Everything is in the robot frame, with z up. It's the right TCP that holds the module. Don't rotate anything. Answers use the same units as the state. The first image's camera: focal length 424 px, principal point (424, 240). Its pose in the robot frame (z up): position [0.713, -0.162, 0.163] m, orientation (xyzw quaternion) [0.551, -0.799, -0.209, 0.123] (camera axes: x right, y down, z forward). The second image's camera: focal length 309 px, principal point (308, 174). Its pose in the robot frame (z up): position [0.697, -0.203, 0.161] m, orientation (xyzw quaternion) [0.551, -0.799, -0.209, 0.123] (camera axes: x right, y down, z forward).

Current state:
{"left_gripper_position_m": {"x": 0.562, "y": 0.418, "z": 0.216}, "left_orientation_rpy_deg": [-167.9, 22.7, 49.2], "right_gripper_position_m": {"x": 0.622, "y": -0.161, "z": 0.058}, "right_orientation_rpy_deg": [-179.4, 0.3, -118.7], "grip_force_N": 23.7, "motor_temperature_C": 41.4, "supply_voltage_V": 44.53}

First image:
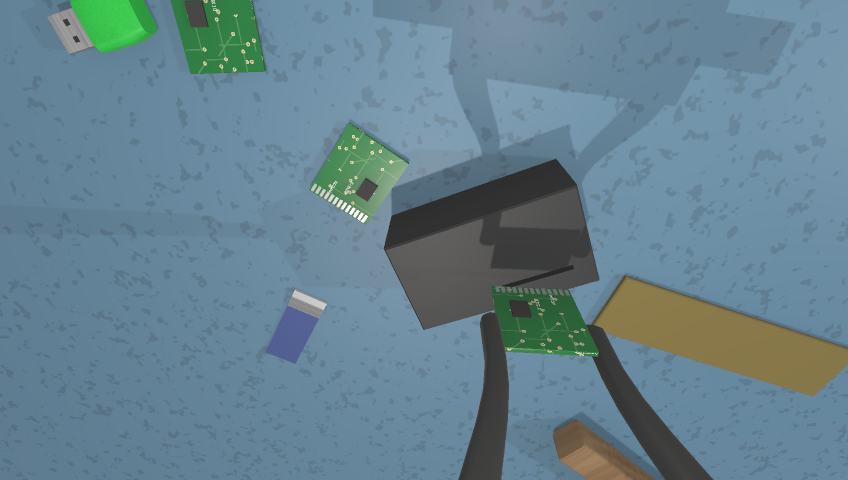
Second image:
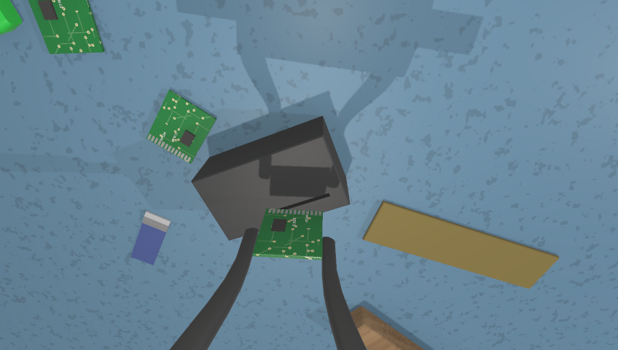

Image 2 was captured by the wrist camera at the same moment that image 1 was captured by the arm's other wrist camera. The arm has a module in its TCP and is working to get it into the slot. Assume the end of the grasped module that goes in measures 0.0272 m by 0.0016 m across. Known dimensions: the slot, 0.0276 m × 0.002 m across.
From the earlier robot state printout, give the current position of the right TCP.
{"x": 0.622, "y": -0.161, "z": 0.058}

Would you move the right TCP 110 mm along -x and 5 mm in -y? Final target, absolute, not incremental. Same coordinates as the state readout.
{"x": 0.512, "y": -0.166, "z": 0.058}

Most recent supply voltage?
44.53 V

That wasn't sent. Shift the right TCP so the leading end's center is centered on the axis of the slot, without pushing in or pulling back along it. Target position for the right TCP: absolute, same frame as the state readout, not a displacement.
{"x": 0.620, "y": -0.165, "z": 0.058}
